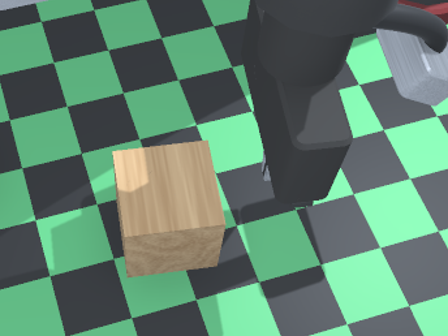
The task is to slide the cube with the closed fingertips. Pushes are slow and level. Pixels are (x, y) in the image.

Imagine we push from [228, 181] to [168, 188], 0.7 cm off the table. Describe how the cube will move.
It slides, and turns counterclockwise by about 15° (seen from above).
